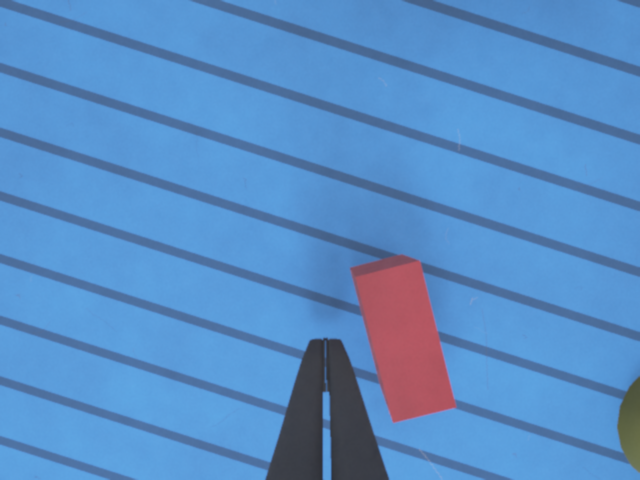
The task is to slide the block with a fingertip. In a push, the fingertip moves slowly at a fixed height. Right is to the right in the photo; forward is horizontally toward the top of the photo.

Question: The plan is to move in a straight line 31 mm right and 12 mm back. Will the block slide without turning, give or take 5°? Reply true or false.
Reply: false
